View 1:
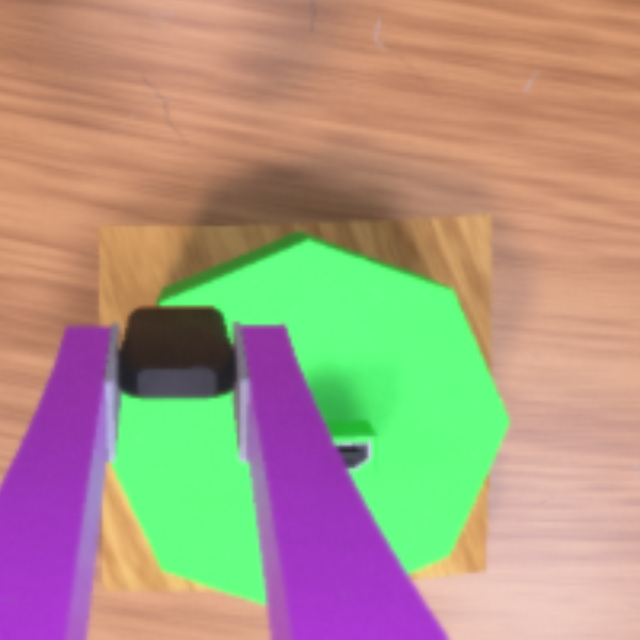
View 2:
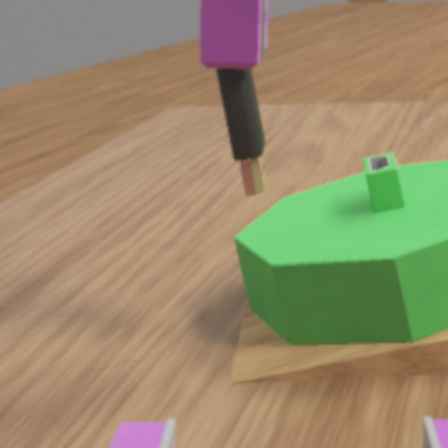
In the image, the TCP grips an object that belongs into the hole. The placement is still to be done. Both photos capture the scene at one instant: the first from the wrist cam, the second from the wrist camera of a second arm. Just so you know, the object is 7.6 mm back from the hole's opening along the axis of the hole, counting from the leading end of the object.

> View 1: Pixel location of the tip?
(176, 317)
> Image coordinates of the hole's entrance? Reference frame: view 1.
(331, 457)
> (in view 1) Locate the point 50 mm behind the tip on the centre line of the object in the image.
(176, 382)
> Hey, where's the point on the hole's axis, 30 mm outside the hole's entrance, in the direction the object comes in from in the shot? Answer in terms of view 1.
(354, 504)
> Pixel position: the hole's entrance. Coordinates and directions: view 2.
(379, 162)
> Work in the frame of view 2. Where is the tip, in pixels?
(257, 188)
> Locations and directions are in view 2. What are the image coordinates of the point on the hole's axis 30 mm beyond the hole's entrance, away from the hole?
(356, 58)
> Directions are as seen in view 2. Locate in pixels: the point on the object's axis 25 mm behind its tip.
(238, 90)
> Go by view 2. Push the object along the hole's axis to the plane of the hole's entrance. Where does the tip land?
(263, 217)
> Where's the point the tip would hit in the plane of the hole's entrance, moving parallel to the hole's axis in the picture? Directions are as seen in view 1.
(176, 311)
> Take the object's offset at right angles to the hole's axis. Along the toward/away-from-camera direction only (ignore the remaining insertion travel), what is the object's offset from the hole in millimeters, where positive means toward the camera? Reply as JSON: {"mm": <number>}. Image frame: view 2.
{"mm": 28.0}
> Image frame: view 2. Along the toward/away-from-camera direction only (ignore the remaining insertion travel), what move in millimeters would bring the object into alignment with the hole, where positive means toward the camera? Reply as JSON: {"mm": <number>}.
{"mm": -28.0}
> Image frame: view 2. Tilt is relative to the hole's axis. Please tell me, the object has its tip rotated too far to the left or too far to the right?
Too far to the left.
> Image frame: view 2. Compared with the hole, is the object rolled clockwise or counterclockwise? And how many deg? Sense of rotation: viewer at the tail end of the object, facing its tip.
0°
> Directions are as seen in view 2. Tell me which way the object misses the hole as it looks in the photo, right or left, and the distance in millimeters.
Left, 33.0 millimeters
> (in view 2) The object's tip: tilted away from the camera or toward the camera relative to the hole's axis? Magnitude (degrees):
Toward, 1°
